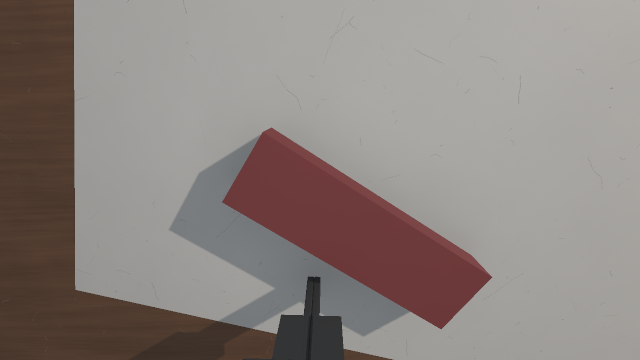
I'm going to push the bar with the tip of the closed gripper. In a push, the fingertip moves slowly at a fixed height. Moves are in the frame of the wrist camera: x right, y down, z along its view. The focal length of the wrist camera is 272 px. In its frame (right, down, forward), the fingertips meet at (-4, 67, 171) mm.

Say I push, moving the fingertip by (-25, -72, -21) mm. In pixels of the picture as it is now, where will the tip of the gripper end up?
(268, 170)

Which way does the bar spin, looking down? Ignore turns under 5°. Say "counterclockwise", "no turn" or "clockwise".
clockwise
